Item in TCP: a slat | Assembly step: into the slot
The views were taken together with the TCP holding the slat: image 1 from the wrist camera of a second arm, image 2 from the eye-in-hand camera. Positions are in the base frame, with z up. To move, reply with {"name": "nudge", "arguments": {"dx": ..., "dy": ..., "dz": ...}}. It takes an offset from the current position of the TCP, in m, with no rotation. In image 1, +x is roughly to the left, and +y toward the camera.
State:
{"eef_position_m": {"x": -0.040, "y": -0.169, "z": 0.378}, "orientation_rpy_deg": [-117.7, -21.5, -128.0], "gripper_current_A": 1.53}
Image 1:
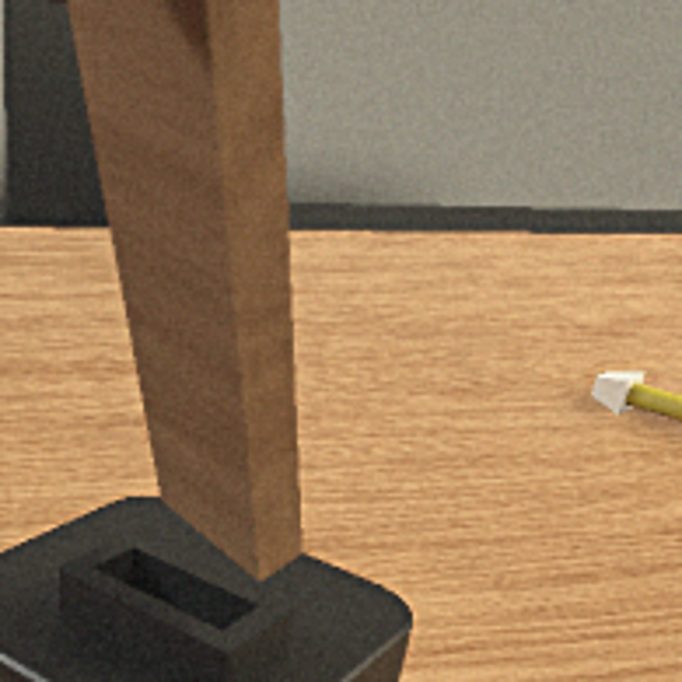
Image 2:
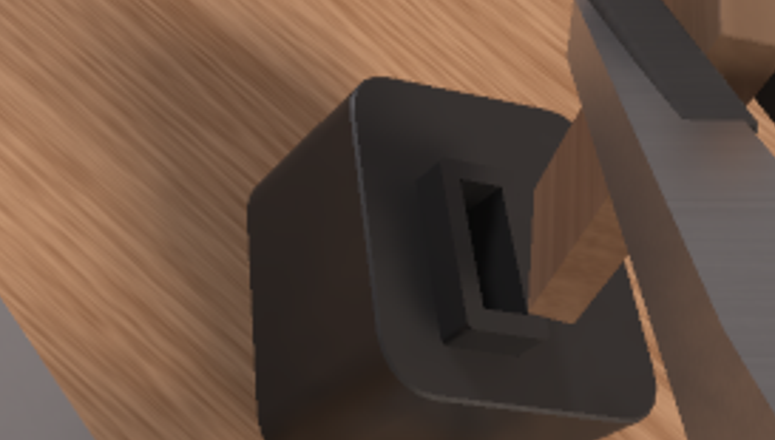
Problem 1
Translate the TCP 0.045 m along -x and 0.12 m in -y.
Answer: {"name": "nudge", "arguments": {"dx": -0.045, "dy": -0.120, "dz": 0.000}}
